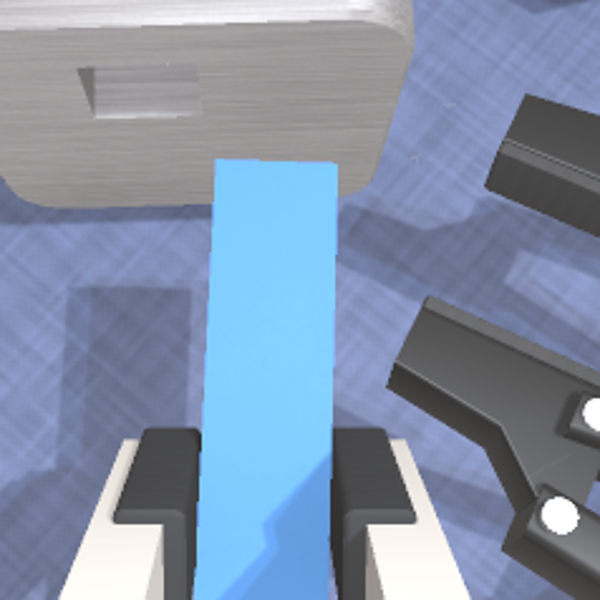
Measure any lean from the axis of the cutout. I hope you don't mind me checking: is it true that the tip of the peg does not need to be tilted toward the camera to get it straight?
Yes
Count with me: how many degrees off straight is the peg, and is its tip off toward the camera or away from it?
2 degrees, toward the camera.
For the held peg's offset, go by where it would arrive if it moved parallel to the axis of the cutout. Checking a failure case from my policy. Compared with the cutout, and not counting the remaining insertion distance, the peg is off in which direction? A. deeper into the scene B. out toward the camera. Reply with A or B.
B
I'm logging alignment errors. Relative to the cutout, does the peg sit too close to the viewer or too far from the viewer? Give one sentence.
It sits too close to the viewer.
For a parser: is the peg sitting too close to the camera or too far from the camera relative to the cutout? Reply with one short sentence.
It is too close to the camera.
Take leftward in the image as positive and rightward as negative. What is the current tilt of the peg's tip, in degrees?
-4°
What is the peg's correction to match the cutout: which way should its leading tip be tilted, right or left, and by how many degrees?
Left, 4 degrees
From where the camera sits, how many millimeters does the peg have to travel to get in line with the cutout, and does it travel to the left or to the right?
19 mm, to the left
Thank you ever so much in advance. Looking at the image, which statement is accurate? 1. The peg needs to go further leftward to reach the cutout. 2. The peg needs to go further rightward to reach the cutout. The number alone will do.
1
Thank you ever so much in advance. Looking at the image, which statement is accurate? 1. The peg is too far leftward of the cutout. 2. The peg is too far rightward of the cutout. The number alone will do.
2
